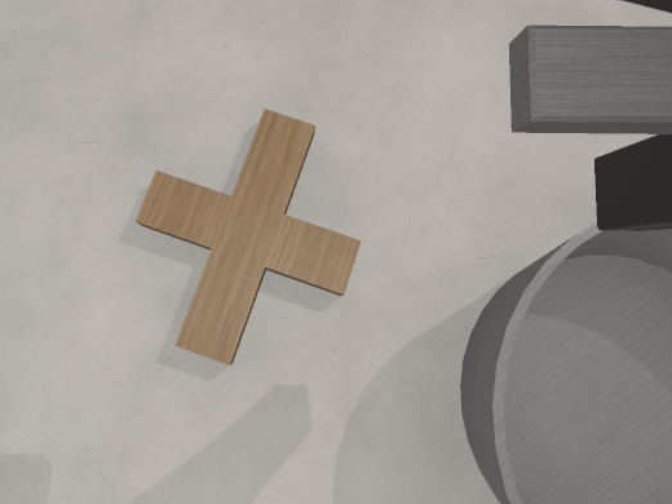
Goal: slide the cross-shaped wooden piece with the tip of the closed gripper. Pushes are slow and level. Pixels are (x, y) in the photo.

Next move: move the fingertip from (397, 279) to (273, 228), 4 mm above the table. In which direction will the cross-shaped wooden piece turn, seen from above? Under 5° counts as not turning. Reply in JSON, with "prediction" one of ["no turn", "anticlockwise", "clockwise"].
{"prediction": "anticlockwise"}

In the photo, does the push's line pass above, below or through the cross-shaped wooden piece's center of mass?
Above it

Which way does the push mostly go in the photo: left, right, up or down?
left
